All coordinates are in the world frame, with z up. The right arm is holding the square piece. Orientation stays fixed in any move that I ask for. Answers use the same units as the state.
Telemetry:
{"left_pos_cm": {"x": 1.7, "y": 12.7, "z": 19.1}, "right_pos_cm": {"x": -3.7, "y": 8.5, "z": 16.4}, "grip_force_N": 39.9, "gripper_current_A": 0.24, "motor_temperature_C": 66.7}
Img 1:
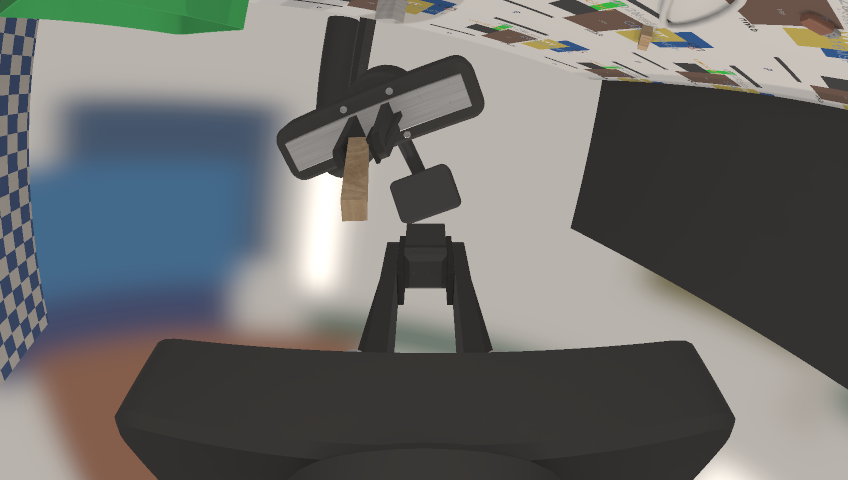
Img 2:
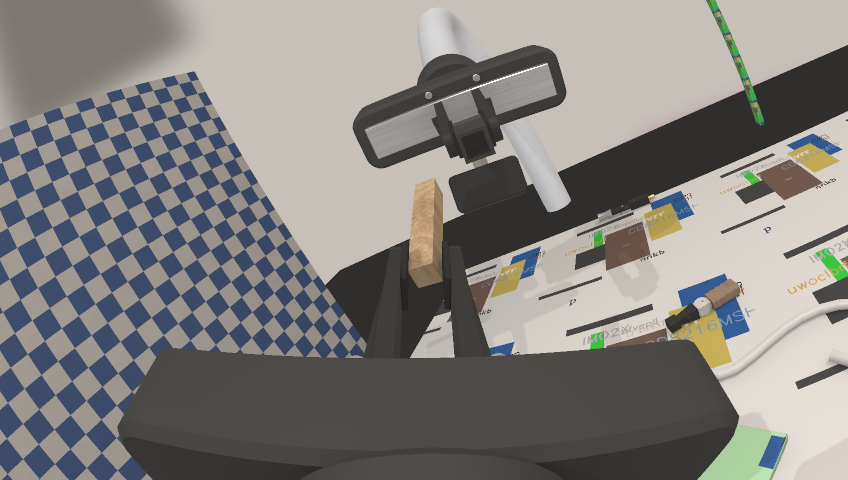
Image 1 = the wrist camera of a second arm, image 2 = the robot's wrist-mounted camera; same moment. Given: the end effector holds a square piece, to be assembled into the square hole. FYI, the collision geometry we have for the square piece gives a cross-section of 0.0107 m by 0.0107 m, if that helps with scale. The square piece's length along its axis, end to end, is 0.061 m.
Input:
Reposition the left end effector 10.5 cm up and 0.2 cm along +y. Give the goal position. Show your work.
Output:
Now at {"x": 1.7, "y": 12.7, "z": 19.1}
Move by {"x": 0.0, "y": 0.2, "z": 10.5}
x: 1.7 + 0.0 = 1.7
y: 12.7 + 0.2 = 12.9
z: 19.1 + 10.5 = 29.6
Answer: {"x": 1.7, "y": 12.9, "z": 29.6}
